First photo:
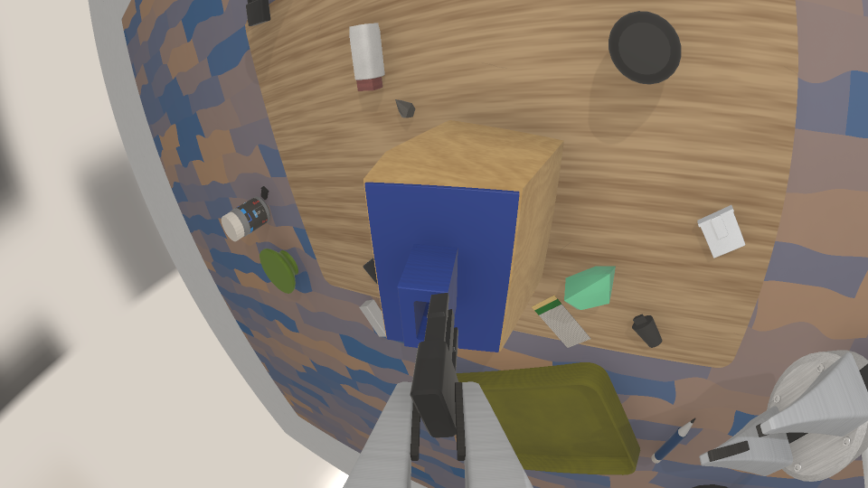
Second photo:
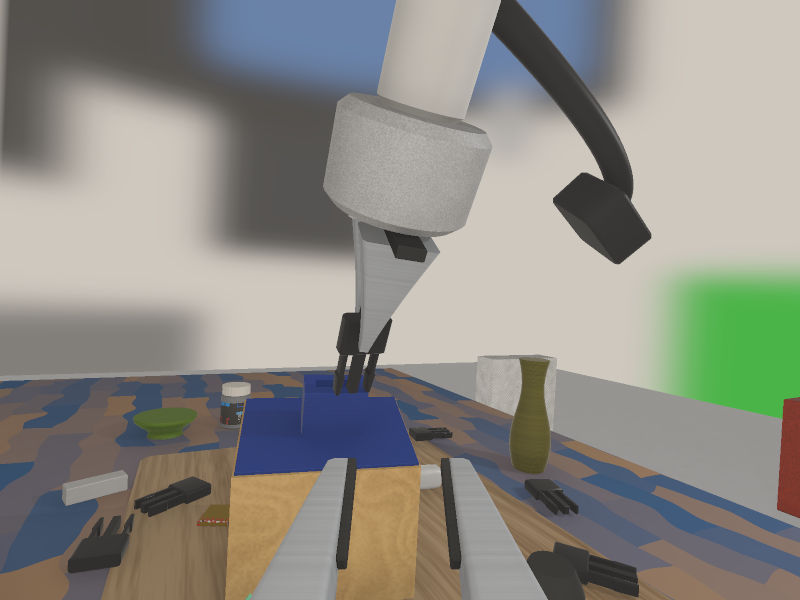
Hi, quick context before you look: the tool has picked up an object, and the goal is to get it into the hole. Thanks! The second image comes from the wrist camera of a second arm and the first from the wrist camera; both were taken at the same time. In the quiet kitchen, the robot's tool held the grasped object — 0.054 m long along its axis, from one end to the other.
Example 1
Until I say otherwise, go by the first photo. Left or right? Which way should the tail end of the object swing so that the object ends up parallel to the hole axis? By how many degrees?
left, 4.5°

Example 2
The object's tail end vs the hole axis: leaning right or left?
right

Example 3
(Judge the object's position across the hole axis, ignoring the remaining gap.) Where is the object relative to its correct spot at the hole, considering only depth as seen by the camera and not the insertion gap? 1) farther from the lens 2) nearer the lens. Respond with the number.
2

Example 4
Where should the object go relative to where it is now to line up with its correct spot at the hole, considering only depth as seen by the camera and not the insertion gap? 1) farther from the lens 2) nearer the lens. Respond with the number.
1

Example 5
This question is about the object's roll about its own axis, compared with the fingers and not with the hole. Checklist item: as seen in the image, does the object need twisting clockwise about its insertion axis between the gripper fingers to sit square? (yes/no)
Yes

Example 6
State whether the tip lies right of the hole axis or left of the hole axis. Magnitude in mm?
right, 8.3 mm

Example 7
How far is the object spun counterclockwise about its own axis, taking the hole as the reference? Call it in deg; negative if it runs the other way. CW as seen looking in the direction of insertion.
12.8

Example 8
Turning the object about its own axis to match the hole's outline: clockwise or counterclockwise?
clockwise

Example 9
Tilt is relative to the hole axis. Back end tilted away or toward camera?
toward

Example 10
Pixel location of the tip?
(445, 313)

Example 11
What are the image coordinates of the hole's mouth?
(423, 322)

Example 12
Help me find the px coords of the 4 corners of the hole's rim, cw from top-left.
(413, 300), (432, 302), (433, 341), (416, 339)

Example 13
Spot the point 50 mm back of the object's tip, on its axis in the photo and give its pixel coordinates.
(435, 408)

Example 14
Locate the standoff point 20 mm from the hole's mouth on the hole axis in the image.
(414, 355)

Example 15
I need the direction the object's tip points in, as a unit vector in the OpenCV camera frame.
[0.08, -0.52, 0.85]

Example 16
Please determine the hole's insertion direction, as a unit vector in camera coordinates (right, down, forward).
[0.17, -0.57, 0.80]

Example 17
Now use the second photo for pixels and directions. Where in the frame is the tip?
(351, 390)

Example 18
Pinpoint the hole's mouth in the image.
(335, 383)

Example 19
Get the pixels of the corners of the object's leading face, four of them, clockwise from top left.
(332, 388), (365, 385), (369, 392), (335, 395)

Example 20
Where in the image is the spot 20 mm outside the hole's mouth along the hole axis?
(338, 356)

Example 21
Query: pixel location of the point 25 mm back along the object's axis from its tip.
(358, 357)

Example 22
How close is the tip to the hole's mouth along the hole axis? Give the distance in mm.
1.5 mm

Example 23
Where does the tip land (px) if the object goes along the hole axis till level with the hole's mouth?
(351, 392)

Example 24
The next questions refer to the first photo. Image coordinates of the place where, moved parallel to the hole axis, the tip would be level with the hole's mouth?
(445, 311)
